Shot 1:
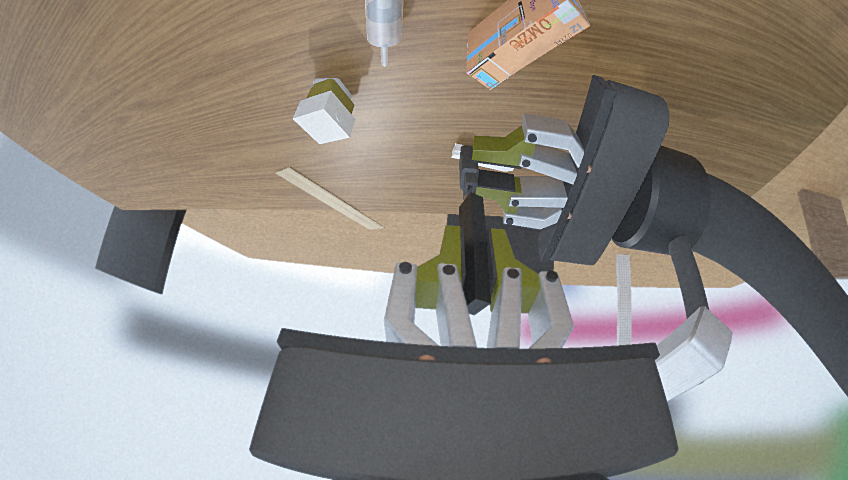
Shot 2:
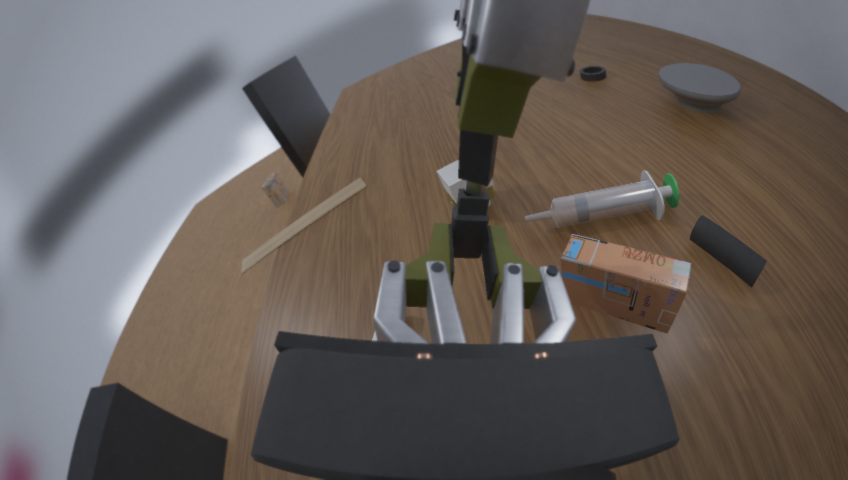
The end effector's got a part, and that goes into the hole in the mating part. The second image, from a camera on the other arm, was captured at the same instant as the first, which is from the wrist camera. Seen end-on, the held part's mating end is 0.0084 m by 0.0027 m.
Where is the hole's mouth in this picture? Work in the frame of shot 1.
[470, 191]
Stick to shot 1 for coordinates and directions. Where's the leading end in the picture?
[470, 192]
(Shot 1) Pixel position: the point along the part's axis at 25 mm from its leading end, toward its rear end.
[472, 228]
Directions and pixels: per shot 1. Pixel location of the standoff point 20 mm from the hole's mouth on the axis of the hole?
[471, 218]
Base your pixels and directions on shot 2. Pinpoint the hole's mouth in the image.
[474, 193]
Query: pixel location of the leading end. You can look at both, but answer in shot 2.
[474, 193]
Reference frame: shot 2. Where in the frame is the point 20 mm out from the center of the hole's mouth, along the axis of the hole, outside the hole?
[480, 149]
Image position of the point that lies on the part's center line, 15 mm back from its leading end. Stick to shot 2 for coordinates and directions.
[477, 160]
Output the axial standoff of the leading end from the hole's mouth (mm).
0
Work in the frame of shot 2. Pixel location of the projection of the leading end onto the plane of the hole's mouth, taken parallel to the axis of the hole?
[474, 193]
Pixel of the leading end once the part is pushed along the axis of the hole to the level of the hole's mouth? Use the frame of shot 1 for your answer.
[470, 191]
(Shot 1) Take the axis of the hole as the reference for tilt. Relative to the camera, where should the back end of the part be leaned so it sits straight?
Toward the camera
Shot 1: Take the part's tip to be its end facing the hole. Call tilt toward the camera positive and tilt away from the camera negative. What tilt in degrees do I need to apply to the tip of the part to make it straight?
-2.8°
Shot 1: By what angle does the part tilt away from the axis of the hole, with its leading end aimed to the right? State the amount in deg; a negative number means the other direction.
0.2
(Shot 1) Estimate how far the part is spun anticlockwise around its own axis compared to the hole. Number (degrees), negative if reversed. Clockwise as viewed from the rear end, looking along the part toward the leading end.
-23.7
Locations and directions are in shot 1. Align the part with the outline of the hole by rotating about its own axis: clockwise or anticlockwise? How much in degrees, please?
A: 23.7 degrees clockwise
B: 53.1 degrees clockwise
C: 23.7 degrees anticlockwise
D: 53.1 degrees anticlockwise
C
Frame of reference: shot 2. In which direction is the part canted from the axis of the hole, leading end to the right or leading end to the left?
Right
